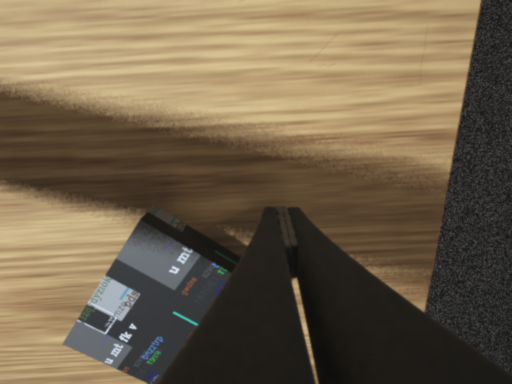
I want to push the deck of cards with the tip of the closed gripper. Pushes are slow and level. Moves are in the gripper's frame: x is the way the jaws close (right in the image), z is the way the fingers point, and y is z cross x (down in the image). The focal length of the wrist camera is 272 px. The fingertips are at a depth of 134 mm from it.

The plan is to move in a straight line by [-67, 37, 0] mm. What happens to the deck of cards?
It slides, and turns counterclockwise by about 20° (seen from above).

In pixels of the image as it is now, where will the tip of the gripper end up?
[155, 282]

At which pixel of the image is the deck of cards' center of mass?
[160, 304]
